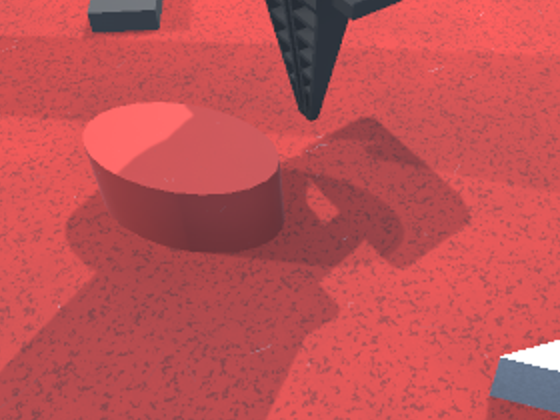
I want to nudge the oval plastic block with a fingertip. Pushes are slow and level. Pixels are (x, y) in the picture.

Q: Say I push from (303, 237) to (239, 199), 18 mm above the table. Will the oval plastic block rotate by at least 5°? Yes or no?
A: No
